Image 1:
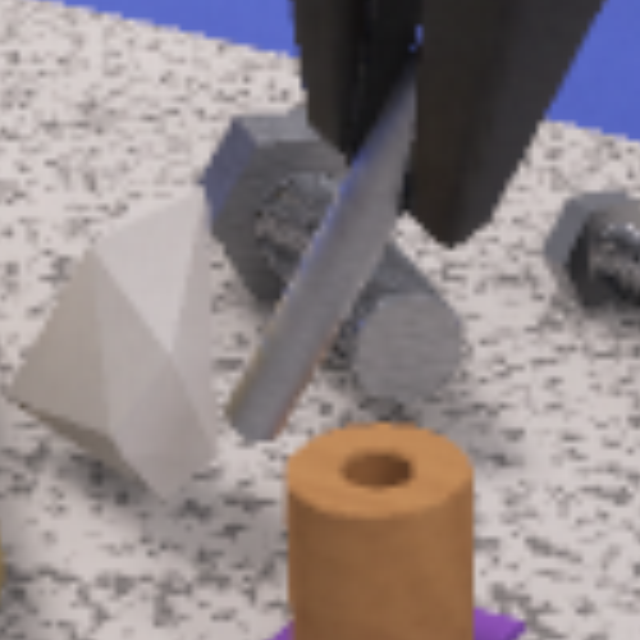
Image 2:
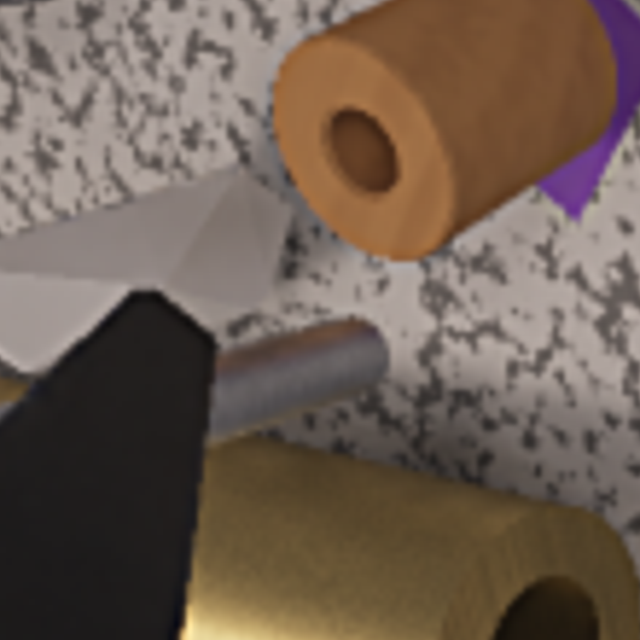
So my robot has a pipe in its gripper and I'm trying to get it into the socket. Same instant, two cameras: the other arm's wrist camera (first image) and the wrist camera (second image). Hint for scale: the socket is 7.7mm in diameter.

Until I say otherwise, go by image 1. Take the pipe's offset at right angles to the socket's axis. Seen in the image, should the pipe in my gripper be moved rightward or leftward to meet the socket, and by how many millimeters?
Rightward, 13.0 mm
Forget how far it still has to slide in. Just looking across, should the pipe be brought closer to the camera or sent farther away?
farther away
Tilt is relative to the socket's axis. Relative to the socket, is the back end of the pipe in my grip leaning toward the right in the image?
Yes
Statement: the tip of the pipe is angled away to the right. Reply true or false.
false
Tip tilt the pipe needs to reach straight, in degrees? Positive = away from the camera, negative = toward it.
-16°
